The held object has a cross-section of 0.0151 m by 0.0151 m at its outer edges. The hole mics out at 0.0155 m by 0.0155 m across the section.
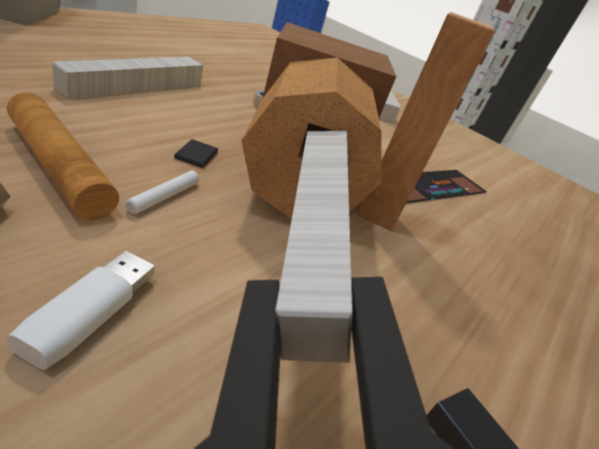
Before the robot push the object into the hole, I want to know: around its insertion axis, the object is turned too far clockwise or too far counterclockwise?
Too far counterclockwise
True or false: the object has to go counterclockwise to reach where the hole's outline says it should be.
False.
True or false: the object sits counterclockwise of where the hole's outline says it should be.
True.
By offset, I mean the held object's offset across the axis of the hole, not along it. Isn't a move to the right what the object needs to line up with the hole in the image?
No
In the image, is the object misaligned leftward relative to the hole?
No
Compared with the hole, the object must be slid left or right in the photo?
Left
